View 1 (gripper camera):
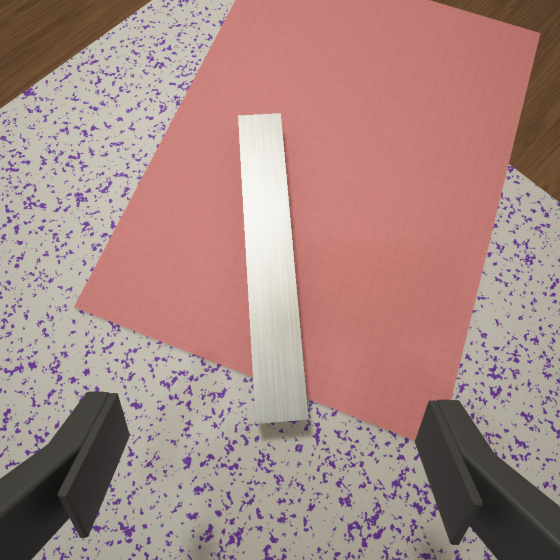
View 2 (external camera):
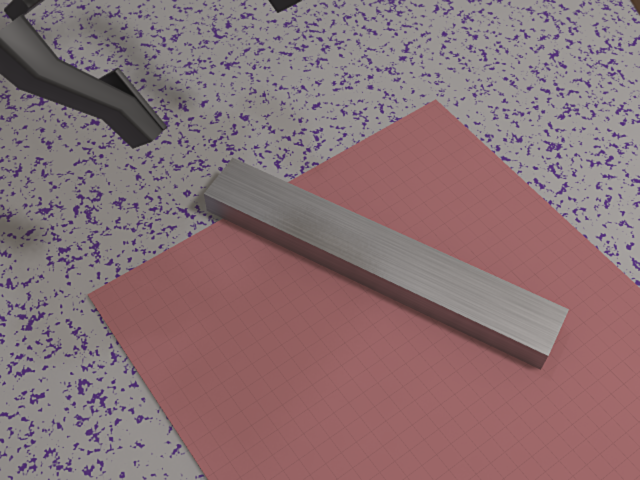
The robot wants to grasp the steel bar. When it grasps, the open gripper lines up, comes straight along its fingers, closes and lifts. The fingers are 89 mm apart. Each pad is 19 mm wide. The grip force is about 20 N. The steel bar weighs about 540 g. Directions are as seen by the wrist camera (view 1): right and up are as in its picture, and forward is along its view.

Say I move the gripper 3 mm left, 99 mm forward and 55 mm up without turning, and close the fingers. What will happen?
It's held firmly, and lifts cleanly.

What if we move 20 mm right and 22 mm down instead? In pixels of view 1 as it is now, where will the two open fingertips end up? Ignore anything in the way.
(193, 487) and (488, 493)

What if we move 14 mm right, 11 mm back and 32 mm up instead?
(159, 312) and (487, 320)

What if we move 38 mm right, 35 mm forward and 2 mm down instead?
(257, 386) and (481, 391)

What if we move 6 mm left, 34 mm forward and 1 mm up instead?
(146, 380) and (371, 385)
